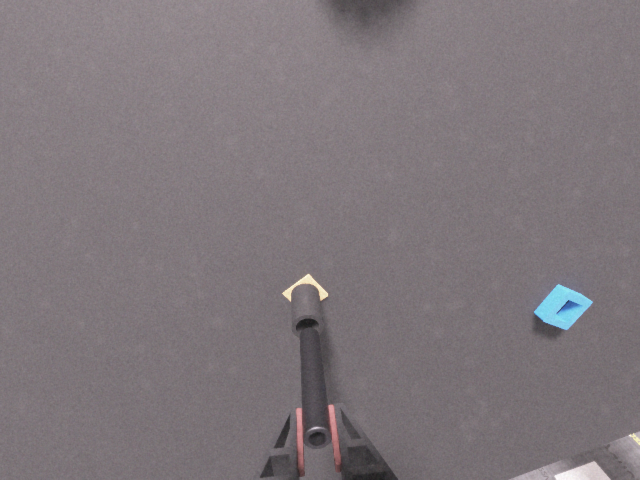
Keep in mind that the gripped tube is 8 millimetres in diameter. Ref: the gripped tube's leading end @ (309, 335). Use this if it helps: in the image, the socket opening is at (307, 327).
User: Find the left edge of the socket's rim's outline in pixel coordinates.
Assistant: (295, 328)
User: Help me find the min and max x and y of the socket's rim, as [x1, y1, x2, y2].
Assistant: [295, 318, 319, 335]
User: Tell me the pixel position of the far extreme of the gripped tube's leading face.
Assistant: (310, 344)
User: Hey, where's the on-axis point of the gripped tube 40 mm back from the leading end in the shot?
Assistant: (315, 418)
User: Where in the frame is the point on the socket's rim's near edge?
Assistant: (306, 318)
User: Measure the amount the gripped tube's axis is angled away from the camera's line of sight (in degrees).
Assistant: 35.6°
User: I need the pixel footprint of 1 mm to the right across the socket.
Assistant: 2.3
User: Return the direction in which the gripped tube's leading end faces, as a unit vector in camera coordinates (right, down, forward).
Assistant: [-0.08, -0.32, 0.94]
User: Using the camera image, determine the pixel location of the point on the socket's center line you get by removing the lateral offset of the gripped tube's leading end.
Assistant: (308, 337)
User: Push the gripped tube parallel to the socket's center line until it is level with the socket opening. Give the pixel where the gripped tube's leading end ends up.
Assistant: (308, 326)
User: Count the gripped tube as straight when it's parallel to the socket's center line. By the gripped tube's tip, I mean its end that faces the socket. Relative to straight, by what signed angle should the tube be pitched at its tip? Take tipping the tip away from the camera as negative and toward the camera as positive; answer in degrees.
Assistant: +10.5°
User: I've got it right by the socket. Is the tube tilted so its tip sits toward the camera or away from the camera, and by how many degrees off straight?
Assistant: Tip away from the camera, 10.5°
